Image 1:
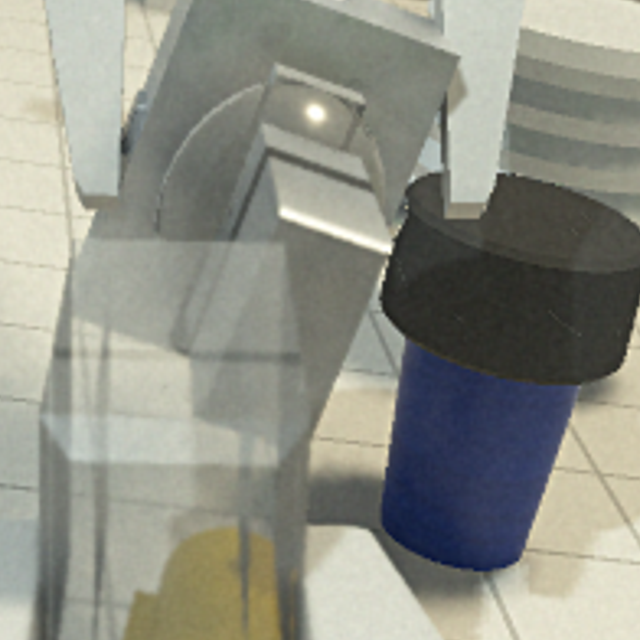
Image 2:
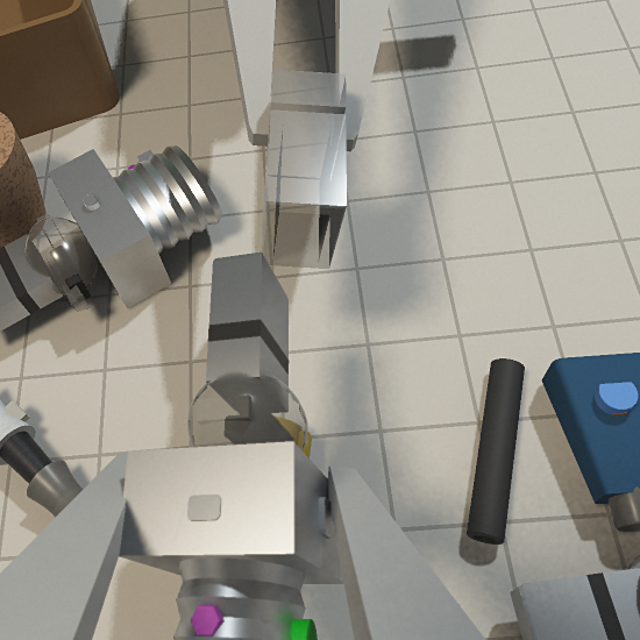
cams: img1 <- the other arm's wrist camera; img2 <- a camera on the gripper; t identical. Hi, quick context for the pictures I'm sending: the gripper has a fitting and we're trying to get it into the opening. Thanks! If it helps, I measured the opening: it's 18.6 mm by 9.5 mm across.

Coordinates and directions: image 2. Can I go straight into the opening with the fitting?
Not yet. Roll the fitting 19 degrees clockwise, as seen from its back end. Move the fitting 8.8 mm right and 1.7 mm away from the camera. Then push it straight in.
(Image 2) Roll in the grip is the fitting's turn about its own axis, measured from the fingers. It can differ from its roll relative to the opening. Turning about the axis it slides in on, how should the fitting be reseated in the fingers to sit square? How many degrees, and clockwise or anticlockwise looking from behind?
19 degrees clockwise
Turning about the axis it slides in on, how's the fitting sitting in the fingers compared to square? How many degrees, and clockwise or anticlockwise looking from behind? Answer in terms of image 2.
19 degrees anticlockwise
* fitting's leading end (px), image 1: (293, 336)
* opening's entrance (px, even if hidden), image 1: (175, 400)
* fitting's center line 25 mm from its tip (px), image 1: (271, 230)
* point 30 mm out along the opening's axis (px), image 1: (177, 267)
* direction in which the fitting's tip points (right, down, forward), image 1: [0.01, 0.23, -0.97]
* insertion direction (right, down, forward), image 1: [-0.02, 0.20, -0.98]
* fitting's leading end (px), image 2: (252, 278)
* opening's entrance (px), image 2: (300, 239)
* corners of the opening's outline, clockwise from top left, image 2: (279, 211), (330, 215), (318, 263), (273, 260)
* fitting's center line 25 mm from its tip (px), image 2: (249, 404)
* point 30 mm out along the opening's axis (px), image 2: (296, 383)
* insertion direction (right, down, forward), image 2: [0.06, -0.90, 0.44]
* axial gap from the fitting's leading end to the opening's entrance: 10.0 mm
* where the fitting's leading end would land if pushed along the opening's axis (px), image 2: (255, 232)
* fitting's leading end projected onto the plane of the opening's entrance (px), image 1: (300, 385)
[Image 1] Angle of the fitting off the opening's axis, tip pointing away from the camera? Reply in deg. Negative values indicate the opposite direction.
+1
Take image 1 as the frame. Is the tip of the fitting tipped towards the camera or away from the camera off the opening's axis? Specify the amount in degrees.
away, 1 degree
